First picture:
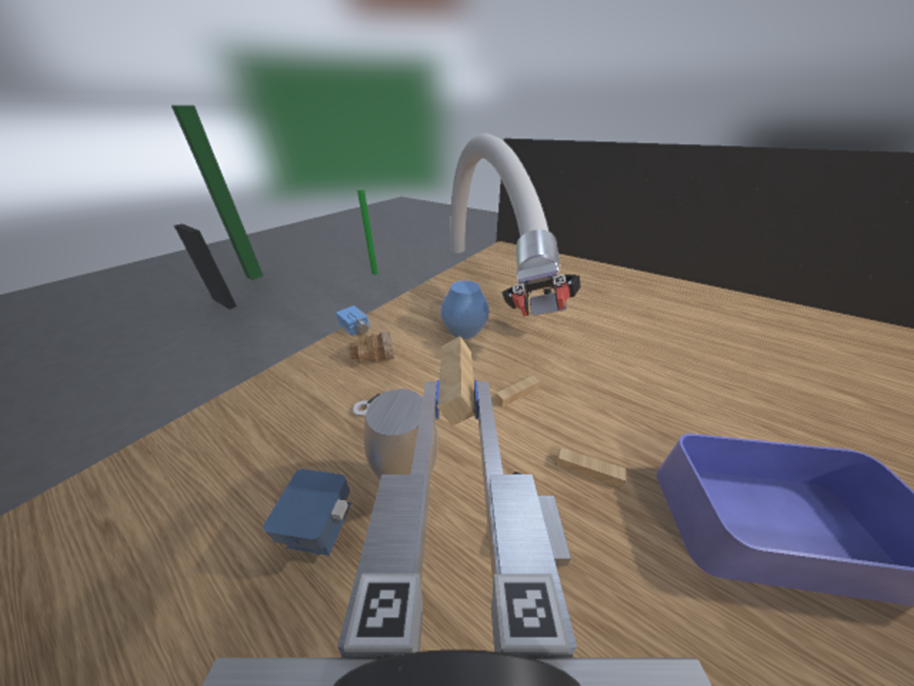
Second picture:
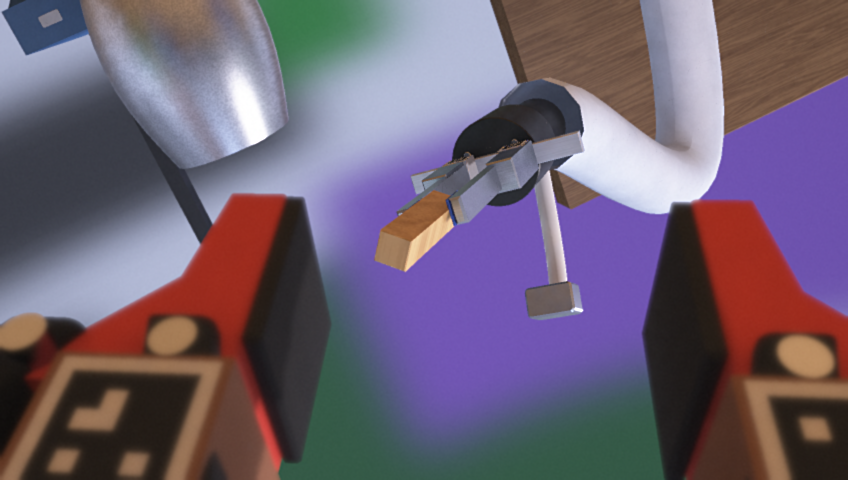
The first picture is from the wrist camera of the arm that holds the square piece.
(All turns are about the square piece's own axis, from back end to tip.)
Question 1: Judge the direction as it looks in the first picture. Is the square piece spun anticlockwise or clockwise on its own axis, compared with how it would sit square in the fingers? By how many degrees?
Anticlockwise, 31.9 degrees
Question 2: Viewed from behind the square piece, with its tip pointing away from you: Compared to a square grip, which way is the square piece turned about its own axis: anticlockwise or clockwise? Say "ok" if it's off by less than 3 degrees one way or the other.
Anticlockwise
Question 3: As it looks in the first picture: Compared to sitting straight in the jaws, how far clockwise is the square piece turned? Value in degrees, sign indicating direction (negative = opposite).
-31.9
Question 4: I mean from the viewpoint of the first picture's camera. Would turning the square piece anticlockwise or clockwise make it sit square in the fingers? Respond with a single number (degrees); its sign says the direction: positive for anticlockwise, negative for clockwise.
-31.9
